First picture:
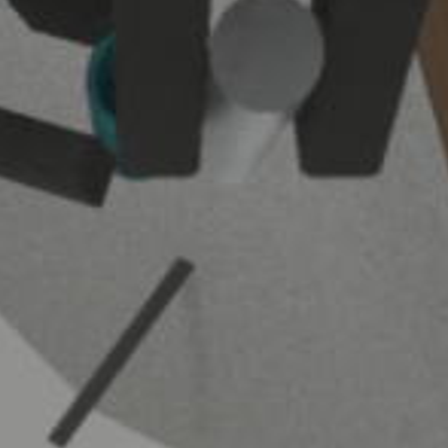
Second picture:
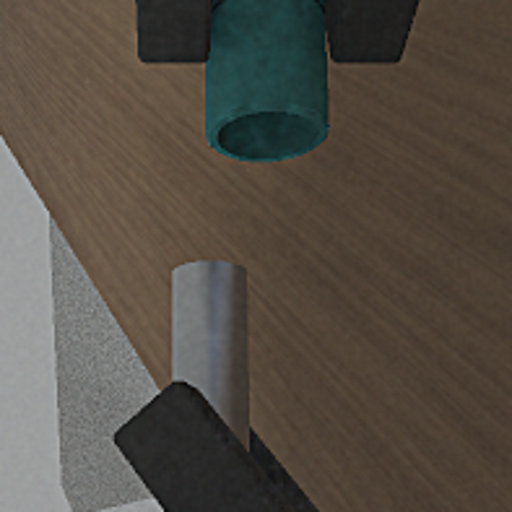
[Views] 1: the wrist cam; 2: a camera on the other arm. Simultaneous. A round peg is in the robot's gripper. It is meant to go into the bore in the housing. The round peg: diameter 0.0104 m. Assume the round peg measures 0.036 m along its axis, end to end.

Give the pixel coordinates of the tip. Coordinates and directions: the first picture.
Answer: (228, 142)

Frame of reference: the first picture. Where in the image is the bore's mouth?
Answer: (139, 81)

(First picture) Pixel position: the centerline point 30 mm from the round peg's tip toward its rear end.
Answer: (258, 70)

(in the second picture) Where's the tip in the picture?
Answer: (209, 272)

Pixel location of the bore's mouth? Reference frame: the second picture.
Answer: (267, 136)

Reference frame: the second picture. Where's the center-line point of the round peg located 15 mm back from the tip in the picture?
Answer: (210, 378)

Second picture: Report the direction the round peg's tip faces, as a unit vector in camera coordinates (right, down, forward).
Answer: [0.00, -0.98, 0.17]

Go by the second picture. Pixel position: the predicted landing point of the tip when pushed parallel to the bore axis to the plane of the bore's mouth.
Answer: (209, 183)

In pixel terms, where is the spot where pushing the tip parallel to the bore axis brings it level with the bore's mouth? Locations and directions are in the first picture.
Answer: (218, 163)

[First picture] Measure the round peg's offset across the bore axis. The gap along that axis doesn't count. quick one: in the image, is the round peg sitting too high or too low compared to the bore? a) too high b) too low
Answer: b
